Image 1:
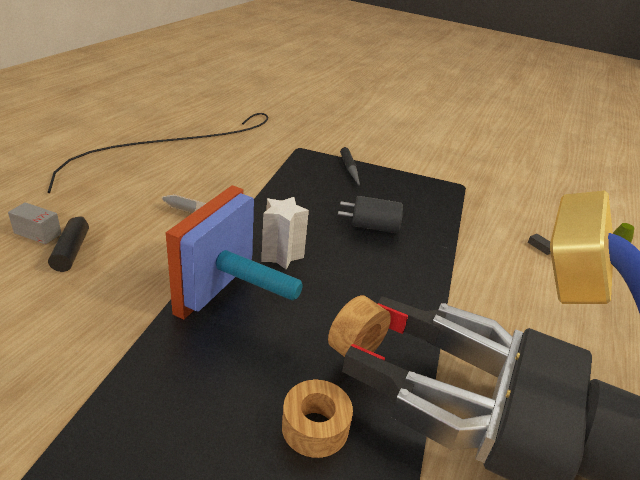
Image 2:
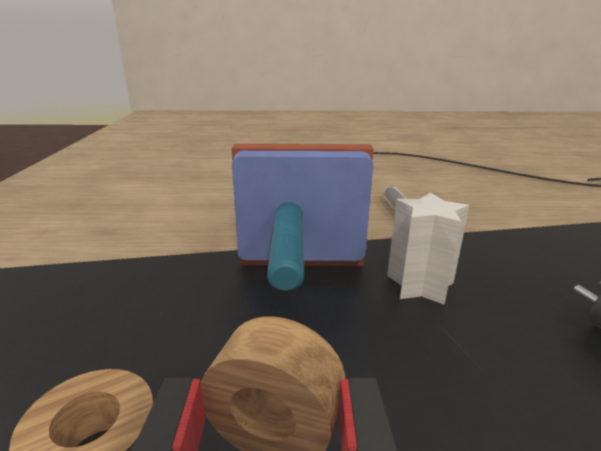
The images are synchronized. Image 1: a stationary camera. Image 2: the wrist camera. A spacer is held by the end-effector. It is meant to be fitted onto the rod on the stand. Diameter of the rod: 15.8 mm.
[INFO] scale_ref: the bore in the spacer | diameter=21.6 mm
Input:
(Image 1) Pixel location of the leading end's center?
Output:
(348,321)
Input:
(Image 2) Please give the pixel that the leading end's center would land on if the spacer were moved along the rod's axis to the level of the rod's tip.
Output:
(288,297)
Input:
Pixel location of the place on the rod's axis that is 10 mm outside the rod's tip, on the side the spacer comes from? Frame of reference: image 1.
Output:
(310,296)
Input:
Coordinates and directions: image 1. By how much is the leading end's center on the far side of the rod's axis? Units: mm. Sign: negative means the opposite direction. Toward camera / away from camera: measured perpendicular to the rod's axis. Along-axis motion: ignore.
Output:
7.4
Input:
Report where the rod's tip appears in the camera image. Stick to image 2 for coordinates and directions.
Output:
(285,278)
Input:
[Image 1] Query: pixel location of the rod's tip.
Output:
(298,291)
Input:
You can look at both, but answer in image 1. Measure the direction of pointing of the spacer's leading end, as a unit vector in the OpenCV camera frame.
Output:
[-0.71, -0.45, 0.54]
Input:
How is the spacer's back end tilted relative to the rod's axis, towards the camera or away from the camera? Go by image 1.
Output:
towards
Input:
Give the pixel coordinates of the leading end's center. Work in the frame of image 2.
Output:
(284,367)
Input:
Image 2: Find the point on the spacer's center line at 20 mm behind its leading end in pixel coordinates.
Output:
(262,414)
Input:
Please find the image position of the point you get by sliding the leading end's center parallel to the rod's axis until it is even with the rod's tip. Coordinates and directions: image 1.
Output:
(298,300)
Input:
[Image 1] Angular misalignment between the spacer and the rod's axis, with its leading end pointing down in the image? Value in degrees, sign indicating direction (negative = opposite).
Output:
-12
